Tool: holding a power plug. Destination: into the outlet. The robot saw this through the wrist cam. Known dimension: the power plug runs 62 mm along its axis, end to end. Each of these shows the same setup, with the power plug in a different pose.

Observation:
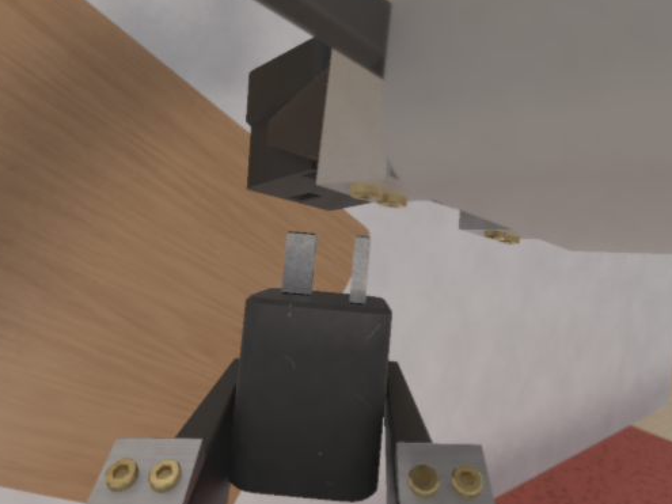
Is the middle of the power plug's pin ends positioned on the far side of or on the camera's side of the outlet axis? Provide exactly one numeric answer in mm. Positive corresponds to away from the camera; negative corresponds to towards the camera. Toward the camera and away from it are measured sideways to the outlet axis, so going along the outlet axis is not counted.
2
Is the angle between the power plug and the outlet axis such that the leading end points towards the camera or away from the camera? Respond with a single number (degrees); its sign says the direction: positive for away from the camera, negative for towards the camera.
-8
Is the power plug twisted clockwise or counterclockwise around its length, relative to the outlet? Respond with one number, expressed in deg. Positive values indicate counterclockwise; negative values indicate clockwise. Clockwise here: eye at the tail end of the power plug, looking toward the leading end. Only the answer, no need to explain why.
-42
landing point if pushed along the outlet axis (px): (330, 195)

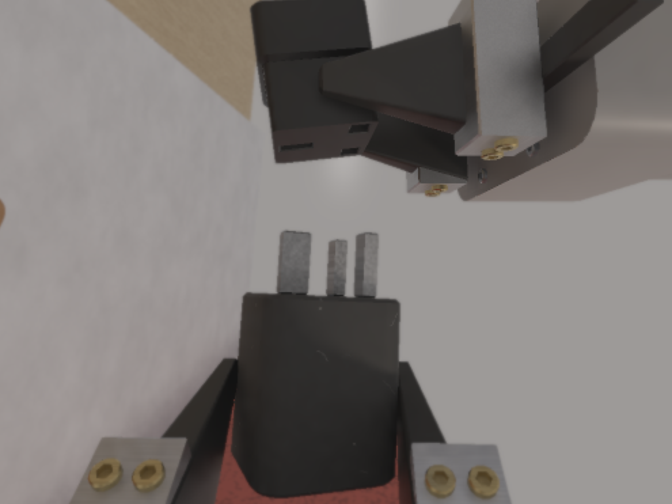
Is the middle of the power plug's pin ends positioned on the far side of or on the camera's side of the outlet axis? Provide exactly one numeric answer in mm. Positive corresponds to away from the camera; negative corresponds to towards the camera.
2
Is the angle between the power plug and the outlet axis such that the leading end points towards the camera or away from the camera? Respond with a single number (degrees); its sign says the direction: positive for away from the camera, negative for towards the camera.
1
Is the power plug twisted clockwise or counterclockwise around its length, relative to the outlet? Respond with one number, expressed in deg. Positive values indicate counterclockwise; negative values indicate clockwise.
-16
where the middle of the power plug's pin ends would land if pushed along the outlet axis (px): (309, 147)
